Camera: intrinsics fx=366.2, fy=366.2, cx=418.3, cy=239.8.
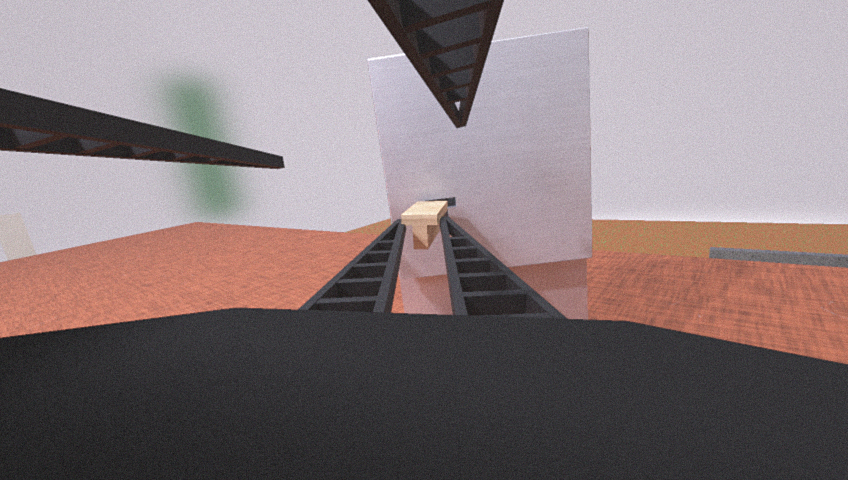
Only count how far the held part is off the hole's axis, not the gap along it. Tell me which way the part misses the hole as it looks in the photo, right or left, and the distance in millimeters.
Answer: Left, 4.0 millimeters

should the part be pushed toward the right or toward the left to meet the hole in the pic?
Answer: toward the right

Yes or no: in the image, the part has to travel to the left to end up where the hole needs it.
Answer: No

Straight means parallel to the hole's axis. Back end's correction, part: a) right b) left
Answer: a

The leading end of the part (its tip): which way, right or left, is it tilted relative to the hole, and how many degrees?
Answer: Right, 10°

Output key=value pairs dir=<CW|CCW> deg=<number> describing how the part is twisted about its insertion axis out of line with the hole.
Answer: dir=CW deg=4

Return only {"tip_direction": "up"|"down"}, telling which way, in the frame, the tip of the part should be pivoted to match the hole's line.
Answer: {"tip_direction": "down"}
